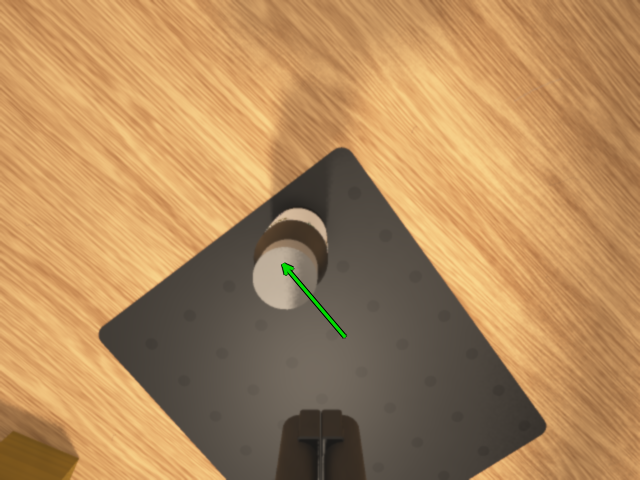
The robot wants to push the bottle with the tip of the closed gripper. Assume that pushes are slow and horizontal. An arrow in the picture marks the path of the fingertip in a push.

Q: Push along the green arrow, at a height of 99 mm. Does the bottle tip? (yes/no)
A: yes
